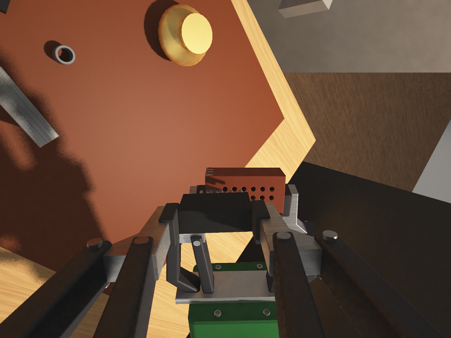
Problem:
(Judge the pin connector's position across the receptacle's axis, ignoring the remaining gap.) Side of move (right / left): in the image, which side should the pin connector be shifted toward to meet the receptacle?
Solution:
Right
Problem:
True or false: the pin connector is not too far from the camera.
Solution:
True
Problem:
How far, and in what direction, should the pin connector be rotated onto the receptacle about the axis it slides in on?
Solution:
2 degrees clockwise
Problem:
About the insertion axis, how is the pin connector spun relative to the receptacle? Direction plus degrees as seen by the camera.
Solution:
CCW 2°
